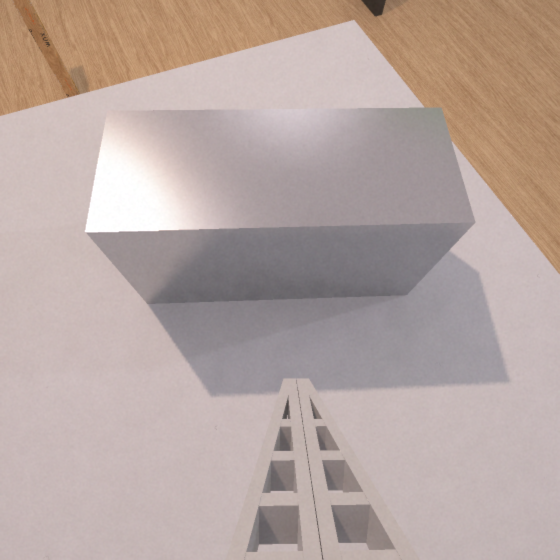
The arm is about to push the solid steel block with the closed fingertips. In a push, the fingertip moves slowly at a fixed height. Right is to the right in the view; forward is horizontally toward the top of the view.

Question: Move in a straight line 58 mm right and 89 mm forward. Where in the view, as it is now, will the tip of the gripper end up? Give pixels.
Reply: [420, 182]

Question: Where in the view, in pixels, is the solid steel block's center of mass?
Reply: [278, 216]

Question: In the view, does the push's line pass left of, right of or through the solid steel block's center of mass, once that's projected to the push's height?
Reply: Right of it

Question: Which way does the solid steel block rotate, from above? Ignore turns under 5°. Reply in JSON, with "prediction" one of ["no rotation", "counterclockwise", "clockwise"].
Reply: {"prediction": "counterclockwise"}

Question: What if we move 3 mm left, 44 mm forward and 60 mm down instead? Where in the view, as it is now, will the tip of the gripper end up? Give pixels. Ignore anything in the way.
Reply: [280, 318]

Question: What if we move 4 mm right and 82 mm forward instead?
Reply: [300, 192]

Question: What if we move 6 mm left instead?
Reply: [279, 386]

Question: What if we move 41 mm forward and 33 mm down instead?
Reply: [289, 306]

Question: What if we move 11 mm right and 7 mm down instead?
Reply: [325, 389]

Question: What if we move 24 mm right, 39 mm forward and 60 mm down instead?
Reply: [331, 328]

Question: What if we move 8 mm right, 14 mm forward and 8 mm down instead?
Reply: [315, 353]
